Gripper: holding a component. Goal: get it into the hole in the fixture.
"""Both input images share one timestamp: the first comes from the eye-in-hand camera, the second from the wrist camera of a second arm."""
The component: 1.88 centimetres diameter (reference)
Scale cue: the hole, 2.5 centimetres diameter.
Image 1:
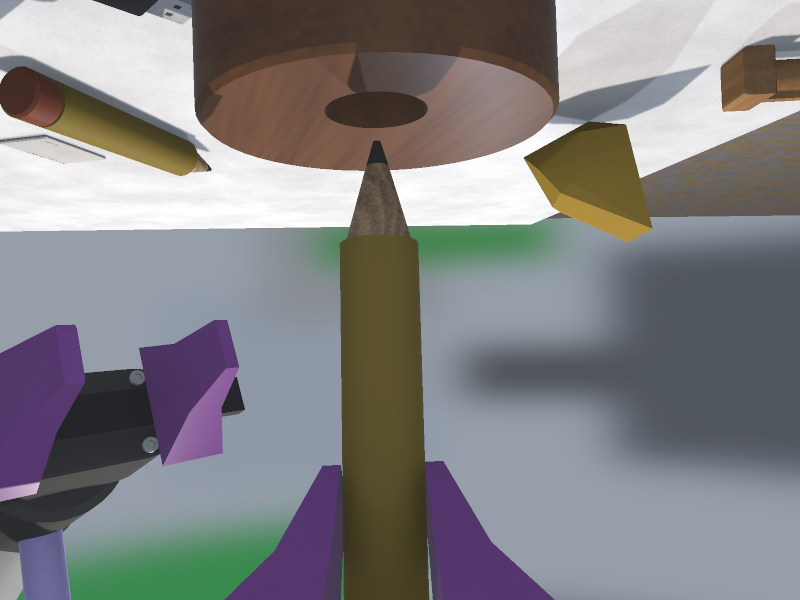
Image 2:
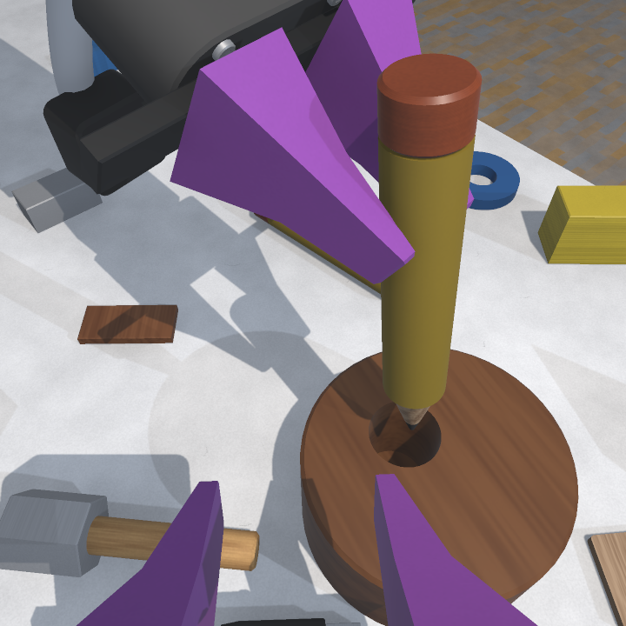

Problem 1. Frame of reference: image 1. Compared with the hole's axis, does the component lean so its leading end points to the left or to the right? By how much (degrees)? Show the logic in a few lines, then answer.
Leading end at (376, 142)
50 mm back along its center line: (381, 346)
If it were straight, that would be at (383, 346)
The difference has a component of 2.5 px to the left
At about 4.2 px/mm, that's 2.5 / 4.2 = 0.6 mm
Its rear end leans asin(0.6 / 50) = 1° that way, so its leading end points to the right
Answer: right, 1°

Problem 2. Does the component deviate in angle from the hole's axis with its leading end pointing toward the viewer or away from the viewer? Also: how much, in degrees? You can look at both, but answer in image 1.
away, 7°

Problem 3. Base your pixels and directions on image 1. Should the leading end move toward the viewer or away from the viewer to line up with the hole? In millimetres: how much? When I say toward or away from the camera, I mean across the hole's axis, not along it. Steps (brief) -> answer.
Image 1: leading end at (376, 142), hole at (376, 111)
Image 2: leading end at (411, 427), hole at (404, 433)
Let g be the gap along the axis, d the offset away from image 1's camera, and s the offset to the right in image 1
s ≈ -0.1 mm
In image 1 it looks 7.1 mm out along the axis: 0.94 g + 0.33 d = 7.1
In image 2 it looks 1.8 mm across the axis (right is positive): 0.91 d + 0.41 s = 1.8
Solving: g = 6.8 mm, d = 2.0 mm
Answer: toward, 2.0 mm

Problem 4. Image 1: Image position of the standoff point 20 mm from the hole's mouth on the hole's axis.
(379, 193)

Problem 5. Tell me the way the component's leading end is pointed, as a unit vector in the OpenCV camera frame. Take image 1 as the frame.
[-0.03, -0.99, 0.14]

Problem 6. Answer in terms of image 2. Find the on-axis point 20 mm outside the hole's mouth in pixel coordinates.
(412, 404)

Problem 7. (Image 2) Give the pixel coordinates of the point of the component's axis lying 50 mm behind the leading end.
(416, 329)

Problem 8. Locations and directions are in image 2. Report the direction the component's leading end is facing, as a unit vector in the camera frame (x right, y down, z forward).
[0.10, 0.67, 0.73]

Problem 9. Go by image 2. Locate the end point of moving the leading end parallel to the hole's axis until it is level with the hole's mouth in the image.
(409, 436)

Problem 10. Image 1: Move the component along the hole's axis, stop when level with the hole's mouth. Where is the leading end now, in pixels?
(375, 114)

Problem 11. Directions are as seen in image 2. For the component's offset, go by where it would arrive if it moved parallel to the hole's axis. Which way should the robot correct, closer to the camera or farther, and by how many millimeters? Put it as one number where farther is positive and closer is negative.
+0.9 mm

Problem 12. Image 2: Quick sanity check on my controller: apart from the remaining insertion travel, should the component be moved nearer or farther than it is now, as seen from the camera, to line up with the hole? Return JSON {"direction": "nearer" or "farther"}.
{"direction": "farther"}
